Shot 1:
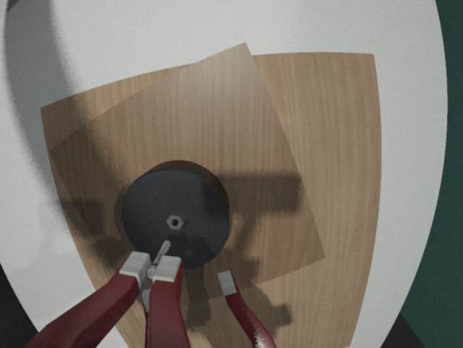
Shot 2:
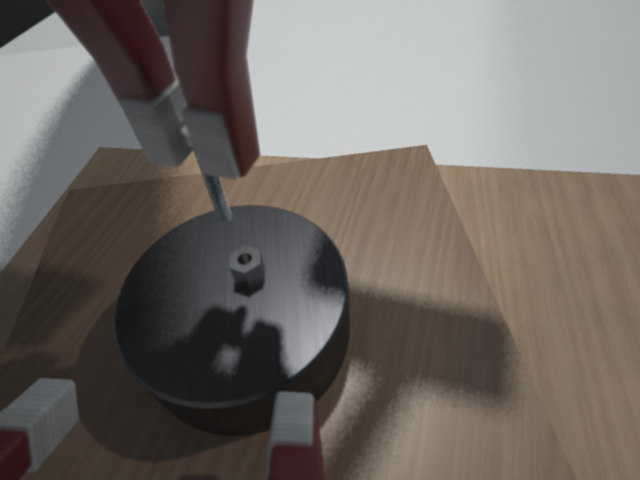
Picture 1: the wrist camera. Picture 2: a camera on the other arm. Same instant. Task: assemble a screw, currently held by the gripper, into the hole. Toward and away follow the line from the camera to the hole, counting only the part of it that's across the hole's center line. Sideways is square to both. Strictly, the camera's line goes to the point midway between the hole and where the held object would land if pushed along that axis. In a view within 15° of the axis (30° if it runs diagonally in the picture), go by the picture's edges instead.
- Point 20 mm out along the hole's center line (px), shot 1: x=167, y=237
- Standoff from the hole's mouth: 22.1 mm

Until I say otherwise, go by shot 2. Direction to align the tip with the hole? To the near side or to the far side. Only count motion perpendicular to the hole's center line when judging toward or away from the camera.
Far side

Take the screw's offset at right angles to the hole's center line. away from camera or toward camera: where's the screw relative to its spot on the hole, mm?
toward camera, 2.1 mm
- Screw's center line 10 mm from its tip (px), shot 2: x=216, y=192

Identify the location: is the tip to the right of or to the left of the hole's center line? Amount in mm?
1.4 mm left
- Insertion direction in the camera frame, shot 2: [0.07, 0.64, 0.77]
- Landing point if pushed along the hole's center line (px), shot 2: x=242, y=265
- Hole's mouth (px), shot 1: x=174, y=222
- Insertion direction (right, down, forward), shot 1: [0.00, -0.25, 0.97]
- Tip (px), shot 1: x=167, y=243
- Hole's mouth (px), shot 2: x=244, y=258
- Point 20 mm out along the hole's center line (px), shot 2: x=230, y=216
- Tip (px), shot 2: x=225, y=218
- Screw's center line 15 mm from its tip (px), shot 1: x=160, y=257
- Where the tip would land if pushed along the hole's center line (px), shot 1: x=175, y=226
